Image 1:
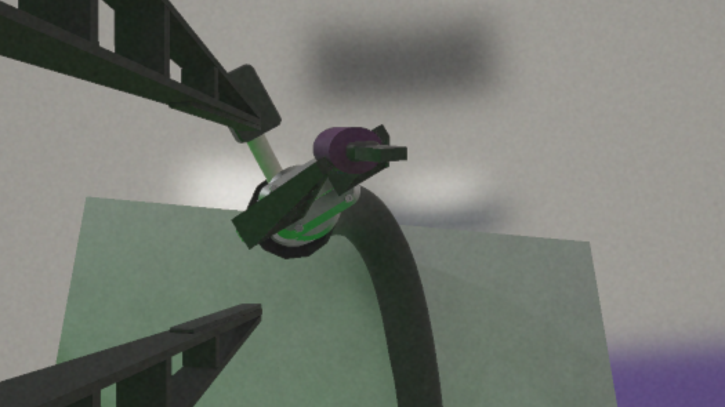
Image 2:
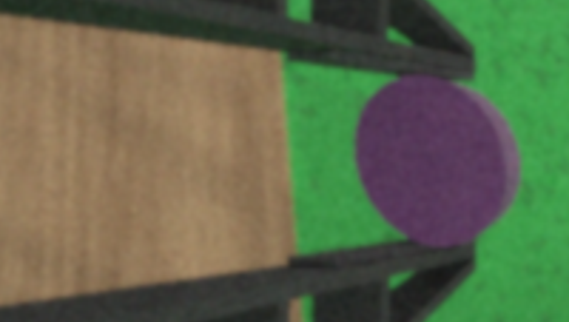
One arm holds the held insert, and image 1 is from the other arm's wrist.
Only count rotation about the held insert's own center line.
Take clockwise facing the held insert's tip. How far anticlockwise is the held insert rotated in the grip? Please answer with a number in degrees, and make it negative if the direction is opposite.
-25

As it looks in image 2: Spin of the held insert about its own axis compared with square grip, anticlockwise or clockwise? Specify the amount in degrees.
Anticlockwise, 25°

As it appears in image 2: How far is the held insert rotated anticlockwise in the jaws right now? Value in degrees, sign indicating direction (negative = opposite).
25

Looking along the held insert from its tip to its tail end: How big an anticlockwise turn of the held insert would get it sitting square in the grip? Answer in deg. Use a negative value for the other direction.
25

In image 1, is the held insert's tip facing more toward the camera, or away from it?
Toward
